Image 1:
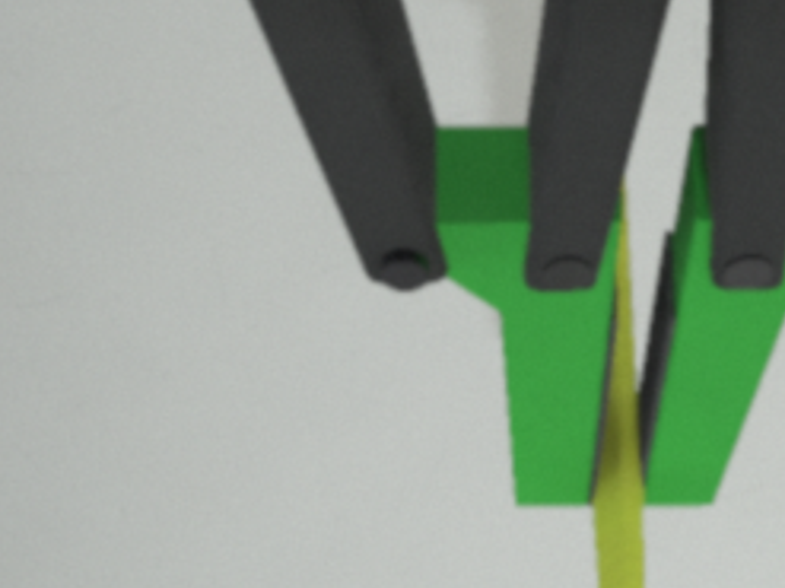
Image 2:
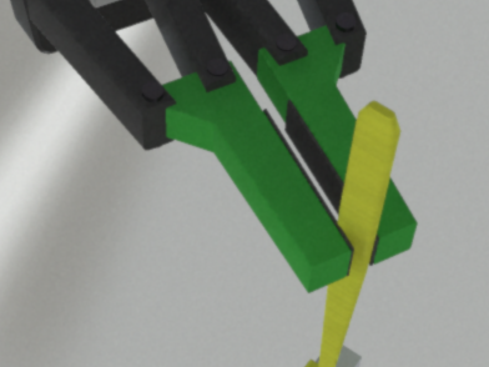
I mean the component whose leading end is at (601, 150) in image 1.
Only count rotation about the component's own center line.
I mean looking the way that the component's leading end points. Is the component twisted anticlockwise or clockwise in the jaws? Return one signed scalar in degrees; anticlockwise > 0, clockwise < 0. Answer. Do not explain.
-28
